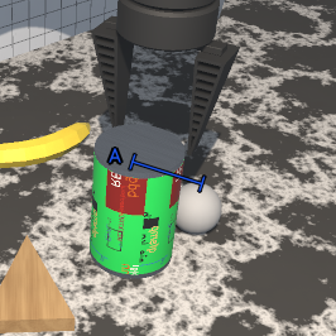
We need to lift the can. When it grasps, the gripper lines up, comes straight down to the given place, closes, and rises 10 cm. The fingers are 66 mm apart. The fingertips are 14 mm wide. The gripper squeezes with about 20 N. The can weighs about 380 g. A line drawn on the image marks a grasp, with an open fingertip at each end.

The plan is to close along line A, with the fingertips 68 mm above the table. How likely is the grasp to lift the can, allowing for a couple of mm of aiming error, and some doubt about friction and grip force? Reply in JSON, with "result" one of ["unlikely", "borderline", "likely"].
{"result": "unlikely"}
